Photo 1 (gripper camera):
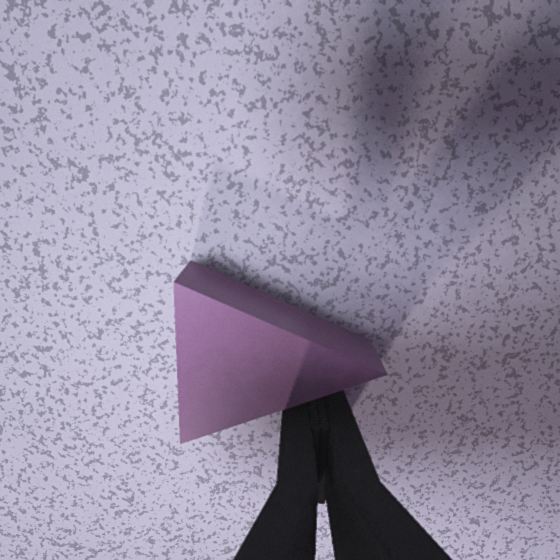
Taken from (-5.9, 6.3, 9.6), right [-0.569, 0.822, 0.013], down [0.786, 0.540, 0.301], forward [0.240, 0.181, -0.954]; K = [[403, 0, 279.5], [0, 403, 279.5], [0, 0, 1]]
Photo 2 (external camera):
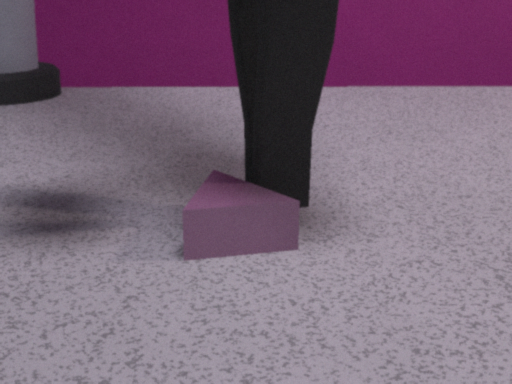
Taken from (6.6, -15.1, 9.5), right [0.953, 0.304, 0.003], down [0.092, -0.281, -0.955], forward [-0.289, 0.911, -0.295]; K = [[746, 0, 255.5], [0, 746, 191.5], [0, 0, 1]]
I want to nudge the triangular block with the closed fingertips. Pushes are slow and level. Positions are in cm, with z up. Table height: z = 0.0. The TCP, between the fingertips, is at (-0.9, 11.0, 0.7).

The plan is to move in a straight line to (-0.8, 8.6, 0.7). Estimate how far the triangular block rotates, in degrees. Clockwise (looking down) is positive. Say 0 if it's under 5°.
21

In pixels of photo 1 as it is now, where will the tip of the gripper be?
(232, 381)

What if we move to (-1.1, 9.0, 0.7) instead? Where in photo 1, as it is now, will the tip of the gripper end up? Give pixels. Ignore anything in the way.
(252, 381)

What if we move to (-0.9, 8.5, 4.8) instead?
(206, 515)

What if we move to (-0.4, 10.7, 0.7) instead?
(291, 432)

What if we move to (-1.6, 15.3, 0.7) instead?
(453, 477)
